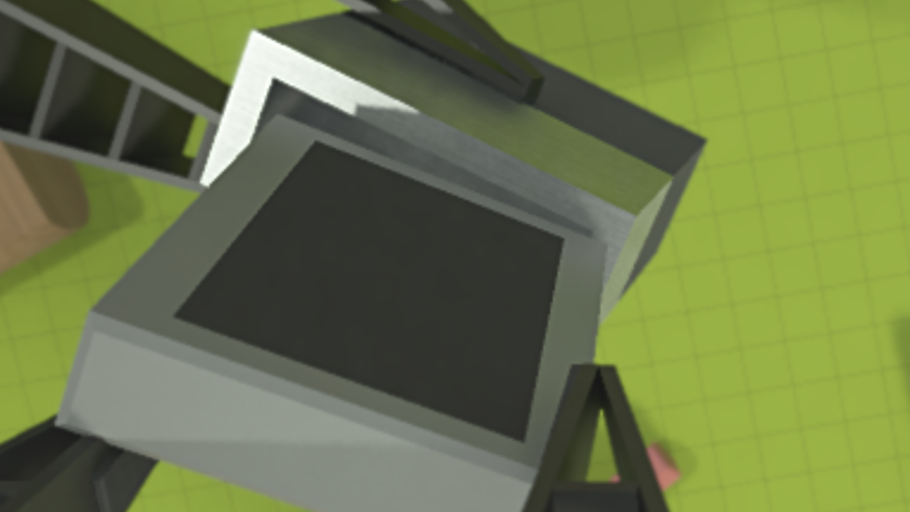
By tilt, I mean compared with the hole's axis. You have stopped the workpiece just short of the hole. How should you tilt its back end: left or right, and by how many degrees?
Left, 10°
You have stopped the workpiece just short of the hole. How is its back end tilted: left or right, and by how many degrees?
Right, 10°
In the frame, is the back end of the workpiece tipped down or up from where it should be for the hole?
down
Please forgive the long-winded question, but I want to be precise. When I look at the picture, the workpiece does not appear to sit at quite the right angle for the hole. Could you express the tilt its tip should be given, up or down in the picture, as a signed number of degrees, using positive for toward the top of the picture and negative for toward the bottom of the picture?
-5°
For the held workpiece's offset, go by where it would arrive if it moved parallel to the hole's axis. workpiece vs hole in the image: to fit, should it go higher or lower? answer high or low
high
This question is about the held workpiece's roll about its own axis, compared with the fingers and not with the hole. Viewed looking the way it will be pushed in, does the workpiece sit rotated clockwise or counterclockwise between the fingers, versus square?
clockwise
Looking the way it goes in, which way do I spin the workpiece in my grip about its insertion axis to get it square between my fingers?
Counterclockwise
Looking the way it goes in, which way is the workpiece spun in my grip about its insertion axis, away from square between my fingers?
Clockwise
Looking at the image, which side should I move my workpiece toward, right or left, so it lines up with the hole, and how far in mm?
Left, 3.2 mm
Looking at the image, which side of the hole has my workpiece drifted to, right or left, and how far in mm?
Right, 3.2 mm
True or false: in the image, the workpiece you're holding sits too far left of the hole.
False
